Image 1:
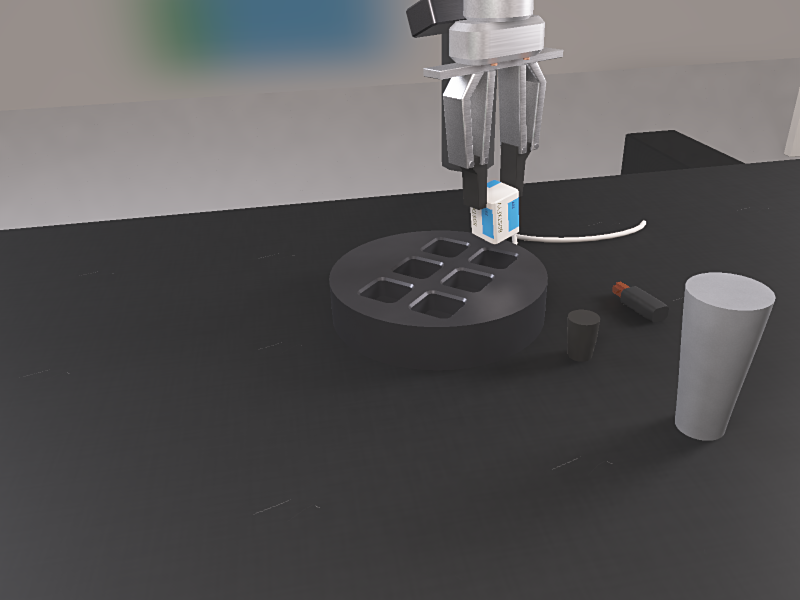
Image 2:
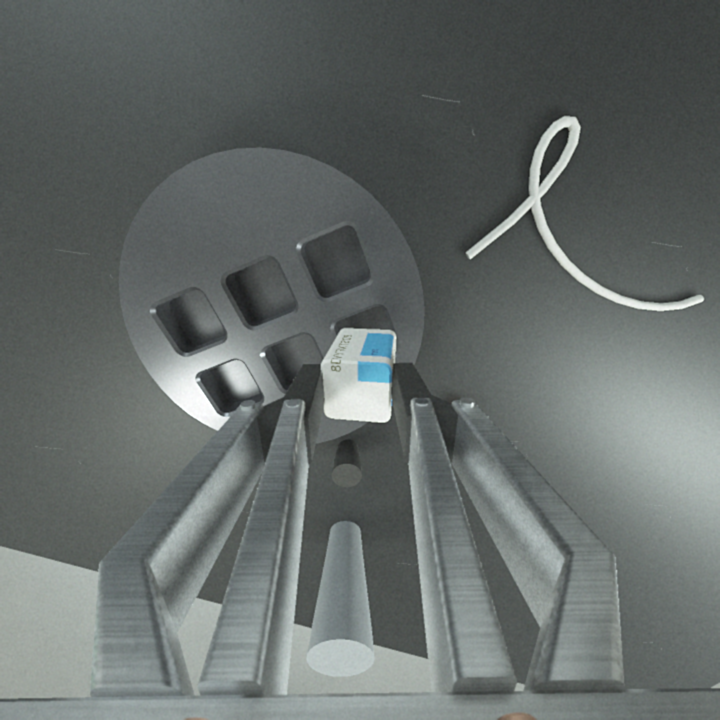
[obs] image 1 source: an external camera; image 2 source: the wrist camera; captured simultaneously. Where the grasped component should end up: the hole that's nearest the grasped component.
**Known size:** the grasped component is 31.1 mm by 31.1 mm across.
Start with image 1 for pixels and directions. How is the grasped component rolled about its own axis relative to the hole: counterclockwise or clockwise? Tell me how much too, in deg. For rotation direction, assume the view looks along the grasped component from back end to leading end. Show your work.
Across its leading end, its midline runs from (483, 238) to (507, 225)
Matched to the hole, that would run from (488, 240) to (502, 224)
So it's rolled about 20° clockwise
Answer: Clockwise, 20°
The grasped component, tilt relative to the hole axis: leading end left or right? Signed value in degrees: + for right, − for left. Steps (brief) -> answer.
Leading end at (495, 232)
30 mm back along its center line: (494, 202)
If it were straight, that would be at (496, 199)
The difference has a component of 2.5 px left
At about 1.18 px/mm, that's 2.5 / 1.18 = 2.1 mm
Its back end leans asin(2.1 / 30) = 4° that way, so its leading end points right
Answer: 4
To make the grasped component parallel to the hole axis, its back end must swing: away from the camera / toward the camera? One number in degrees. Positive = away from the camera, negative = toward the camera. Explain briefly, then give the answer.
If it were straight, the grasped component would be seen about 67° from end-on
It's seen about 58° from end-on
Its back end leans 67 - 58 = 9° toward the camera, so its leading end points away from the camera
Answer: 9
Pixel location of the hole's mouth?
(493, 257)
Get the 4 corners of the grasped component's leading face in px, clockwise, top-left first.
(471, 233), (496, 220), (519, 231), (494, 245)
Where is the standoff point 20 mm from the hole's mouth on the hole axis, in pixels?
(494, 237)
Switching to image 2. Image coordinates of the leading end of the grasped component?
(367, 354)
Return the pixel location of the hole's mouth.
(366, 338)
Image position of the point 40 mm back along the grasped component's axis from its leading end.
(356, 392)
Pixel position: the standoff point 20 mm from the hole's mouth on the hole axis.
(367, 349)
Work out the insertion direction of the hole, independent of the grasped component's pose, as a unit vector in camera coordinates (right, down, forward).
[-0.01, -0.38, 0.92]
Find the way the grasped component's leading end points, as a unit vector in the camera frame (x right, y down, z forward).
[0.15, -0.44, 0.89]
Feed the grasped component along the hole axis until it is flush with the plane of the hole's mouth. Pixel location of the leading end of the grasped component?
(366, 340)
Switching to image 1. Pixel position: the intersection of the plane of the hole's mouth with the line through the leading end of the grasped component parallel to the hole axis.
(494, 258)
